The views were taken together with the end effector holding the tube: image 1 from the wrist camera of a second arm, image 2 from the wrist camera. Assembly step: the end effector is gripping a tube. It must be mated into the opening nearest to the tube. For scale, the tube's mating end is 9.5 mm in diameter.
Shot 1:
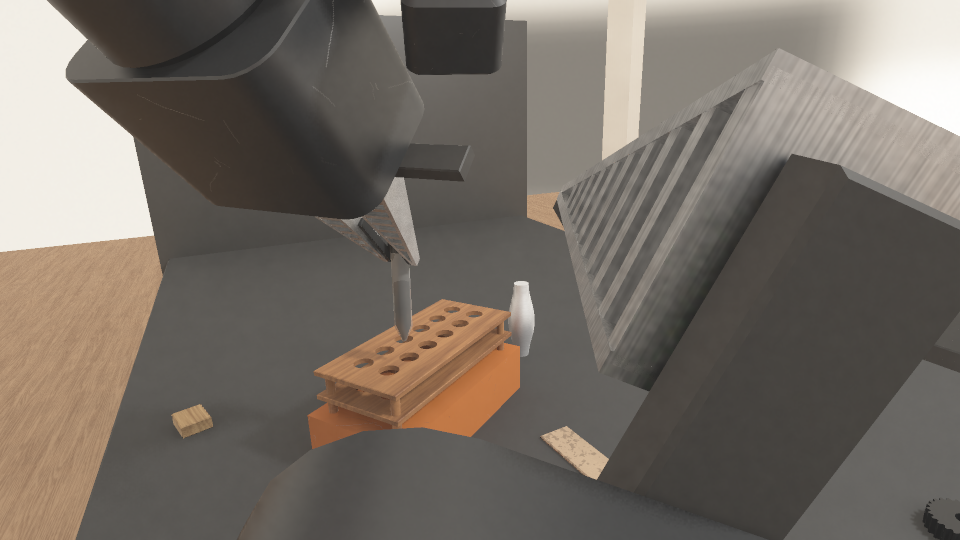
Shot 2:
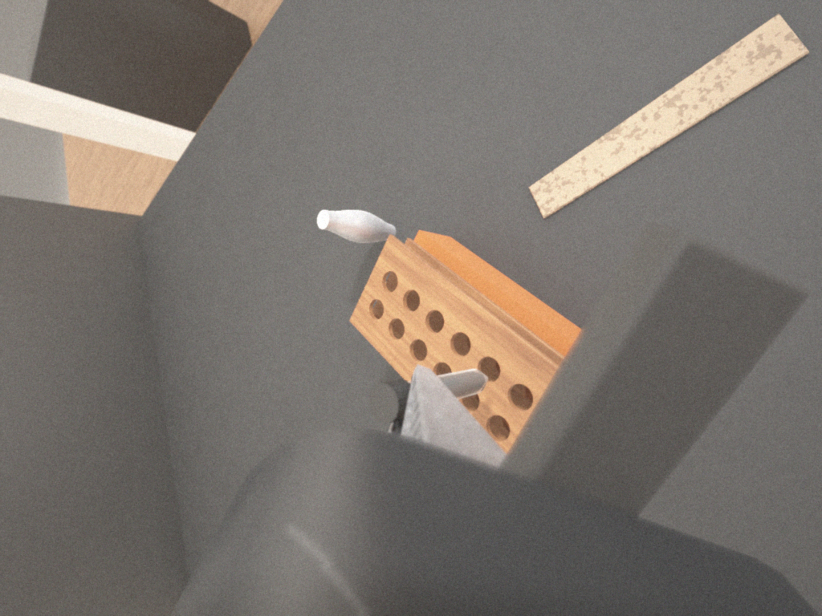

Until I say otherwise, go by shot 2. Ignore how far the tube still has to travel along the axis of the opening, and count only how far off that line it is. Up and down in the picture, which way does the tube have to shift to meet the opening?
Up

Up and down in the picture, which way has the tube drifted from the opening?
Down

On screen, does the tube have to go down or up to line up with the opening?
Up

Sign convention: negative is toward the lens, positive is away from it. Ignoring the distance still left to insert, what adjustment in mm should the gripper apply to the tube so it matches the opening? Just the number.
5.1
